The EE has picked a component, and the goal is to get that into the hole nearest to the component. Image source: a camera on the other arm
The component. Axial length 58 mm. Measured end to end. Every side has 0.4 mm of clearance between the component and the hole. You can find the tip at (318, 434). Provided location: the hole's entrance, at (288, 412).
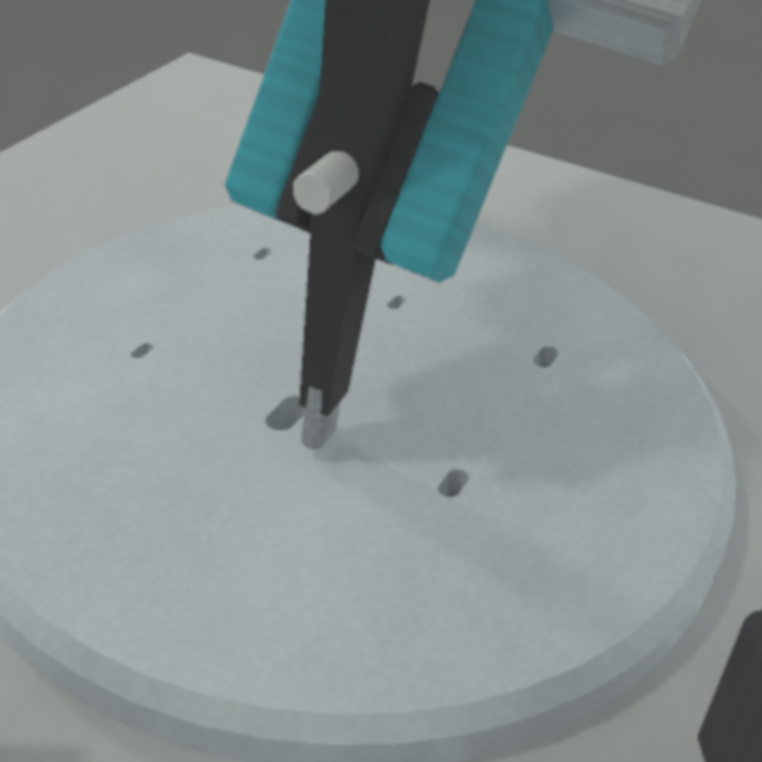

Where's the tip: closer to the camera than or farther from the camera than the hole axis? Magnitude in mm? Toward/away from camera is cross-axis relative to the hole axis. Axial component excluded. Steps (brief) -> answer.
Tip at (318, 434), hole at (288, 412)
Gap along the axis ≈ 1.8 mm
Pushed straight in, it lands at (318, 446)
Its miss has a component of 32.9 px closer to the camera
Scale that way ≈ 6.08 px/mm
Offset = 32.9 / 6.08 = 5.4 mm
=> closer, 5.4 mm
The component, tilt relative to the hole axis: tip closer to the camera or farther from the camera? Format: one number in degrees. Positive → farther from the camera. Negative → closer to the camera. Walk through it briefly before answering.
If it were straight, the component would be seen about 48° from end-on
It's seen about 51° from end-on
Its tail end leans 51 - 48 = 3° farther from the camera, so its tip points closer to the camera
=> -3
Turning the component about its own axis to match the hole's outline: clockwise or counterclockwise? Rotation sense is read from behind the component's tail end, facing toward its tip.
clockwise
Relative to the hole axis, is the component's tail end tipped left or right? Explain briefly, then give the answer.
Tip at (318, 434)
30 mm back along its center line: (355, 172)
If it were straight, that would be at (331, 178)
The difference has a component of 24.3 px right
At about 11.36 px/mm, that's 24.3 / 11.36 = 2.1 mm
Its tail end leans asin(2.1 / 30) = 4° that way, so its tip points left
=> right
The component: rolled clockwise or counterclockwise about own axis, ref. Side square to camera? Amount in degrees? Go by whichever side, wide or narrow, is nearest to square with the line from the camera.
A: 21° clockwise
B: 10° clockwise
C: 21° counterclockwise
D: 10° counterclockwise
A
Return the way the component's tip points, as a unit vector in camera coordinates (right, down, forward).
[-0.11, 0.78, 0.61]
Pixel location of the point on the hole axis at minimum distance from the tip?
(288, 400)
